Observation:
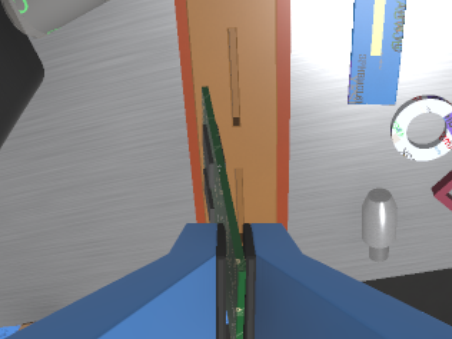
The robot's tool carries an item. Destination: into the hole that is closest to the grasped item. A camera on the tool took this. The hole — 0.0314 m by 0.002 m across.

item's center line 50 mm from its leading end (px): [234, 286]

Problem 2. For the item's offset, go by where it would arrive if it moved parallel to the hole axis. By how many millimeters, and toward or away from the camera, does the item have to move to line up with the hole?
7 mm toward the camera.

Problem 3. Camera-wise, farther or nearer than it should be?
Farther
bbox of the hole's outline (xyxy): [228, 28, 239, 126]
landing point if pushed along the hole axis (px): [209, 98]

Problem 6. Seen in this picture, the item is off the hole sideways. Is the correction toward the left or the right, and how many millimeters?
Toward the right, 7 mm

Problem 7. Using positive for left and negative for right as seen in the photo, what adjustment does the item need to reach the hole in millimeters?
-7 mm

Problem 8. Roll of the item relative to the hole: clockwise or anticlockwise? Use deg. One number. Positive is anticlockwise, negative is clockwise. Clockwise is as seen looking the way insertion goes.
-2.8

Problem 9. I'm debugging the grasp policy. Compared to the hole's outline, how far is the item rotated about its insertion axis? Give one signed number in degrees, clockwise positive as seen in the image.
2.8°
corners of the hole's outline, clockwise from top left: [228, 28], [235, 28], [239, 126], [233, 126]
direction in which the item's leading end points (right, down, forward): [-0.14, -0.76, 0.64]
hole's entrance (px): [234, 79]

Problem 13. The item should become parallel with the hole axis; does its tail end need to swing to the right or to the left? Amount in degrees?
left, 10.4 deg
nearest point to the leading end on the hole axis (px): [232, 113]
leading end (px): [205, 134]

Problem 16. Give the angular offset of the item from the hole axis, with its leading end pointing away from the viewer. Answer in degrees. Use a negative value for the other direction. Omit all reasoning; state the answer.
-6.2
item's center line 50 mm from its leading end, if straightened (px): [190, 268]
